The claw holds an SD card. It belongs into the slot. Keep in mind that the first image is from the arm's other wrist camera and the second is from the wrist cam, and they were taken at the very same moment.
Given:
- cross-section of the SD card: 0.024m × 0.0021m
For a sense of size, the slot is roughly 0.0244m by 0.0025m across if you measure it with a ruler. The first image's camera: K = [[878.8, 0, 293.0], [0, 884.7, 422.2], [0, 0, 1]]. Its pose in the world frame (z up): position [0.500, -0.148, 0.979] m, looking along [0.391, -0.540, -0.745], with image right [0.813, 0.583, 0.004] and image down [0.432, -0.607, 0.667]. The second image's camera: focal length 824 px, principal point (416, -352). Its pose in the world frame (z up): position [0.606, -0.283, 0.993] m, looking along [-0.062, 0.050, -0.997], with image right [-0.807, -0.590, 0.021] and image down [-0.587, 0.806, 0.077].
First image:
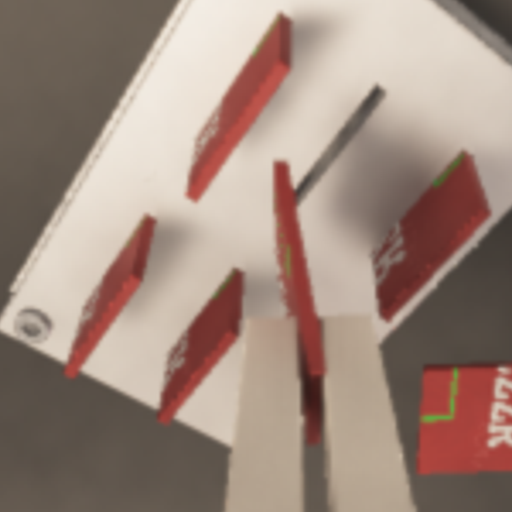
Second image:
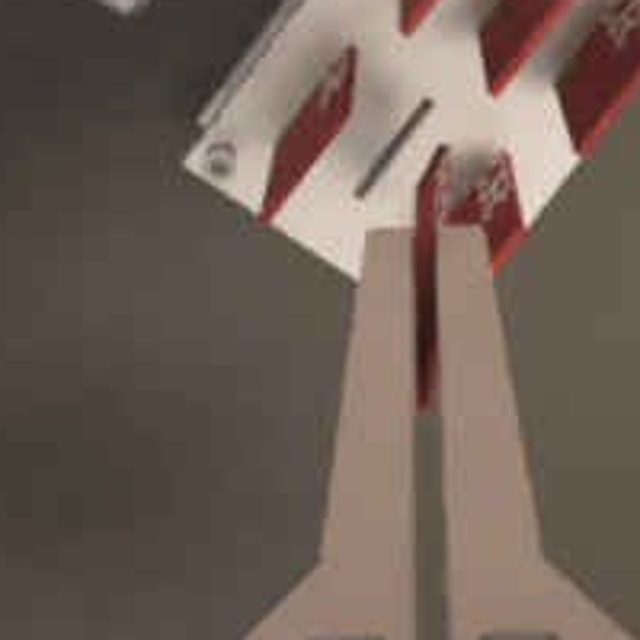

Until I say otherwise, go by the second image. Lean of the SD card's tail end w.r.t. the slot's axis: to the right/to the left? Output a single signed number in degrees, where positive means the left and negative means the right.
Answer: 8

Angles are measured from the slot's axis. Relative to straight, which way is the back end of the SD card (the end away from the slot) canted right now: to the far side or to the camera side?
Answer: Camera side

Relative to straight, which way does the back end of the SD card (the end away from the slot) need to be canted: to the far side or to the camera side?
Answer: Far side

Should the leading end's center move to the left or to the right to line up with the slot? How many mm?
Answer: Left, 9 mm

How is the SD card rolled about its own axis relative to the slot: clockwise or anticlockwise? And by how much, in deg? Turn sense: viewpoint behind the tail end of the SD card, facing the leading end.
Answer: Anticlockwise, 37°

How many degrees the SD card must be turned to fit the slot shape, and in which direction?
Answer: 37° clockwise

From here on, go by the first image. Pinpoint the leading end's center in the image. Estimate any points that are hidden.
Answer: (280, 212)

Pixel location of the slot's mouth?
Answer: (334, 148)

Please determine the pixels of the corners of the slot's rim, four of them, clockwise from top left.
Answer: (376, 82), (388, 92), (297, 208), (285, 200)

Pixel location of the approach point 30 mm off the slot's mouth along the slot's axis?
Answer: (343, 244)

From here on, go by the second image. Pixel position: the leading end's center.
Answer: (444, 225)

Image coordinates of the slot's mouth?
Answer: (393, 149)

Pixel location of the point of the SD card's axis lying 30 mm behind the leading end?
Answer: (423, 289)

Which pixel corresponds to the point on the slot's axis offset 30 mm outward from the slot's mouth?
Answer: (392, 280)

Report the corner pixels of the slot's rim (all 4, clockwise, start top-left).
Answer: (425, 96), (436, 103), (361, 201), (351, 194)

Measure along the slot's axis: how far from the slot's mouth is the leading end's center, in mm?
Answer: 20 mm

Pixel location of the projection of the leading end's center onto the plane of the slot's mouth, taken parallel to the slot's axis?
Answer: (438, 145)

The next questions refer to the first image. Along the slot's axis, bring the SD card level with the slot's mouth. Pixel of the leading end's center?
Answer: (281, 152)

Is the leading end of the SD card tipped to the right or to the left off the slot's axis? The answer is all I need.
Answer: Left

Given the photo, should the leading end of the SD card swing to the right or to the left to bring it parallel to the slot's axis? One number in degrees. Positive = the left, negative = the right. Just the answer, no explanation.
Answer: -7
